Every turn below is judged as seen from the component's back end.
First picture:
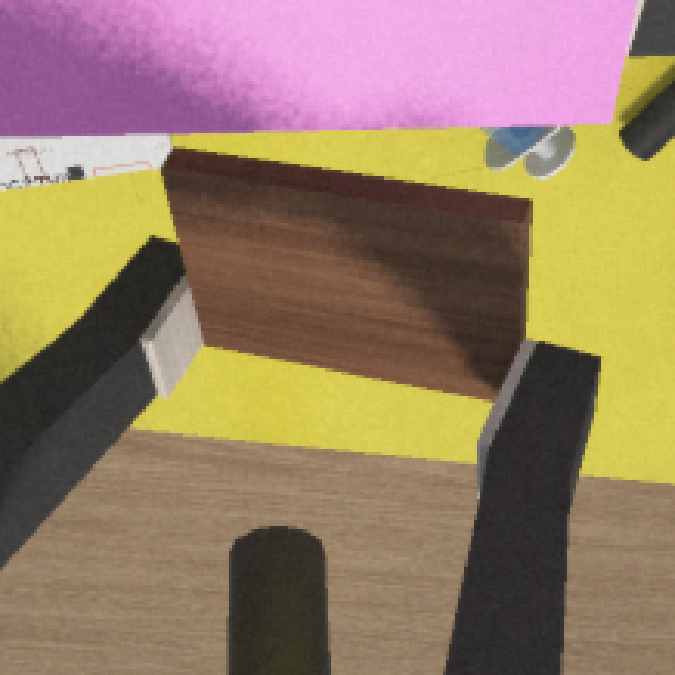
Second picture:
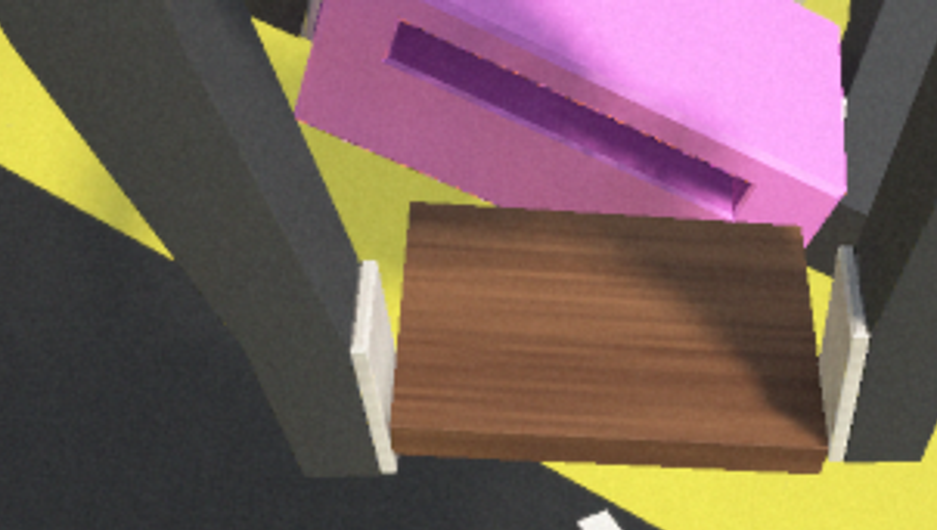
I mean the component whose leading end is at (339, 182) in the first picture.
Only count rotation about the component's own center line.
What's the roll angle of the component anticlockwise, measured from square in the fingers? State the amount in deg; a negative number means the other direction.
-6

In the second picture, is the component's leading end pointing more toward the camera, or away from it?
away

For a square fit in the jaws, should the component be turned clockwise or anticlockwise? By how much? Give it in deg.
6 degrees anticlockwise
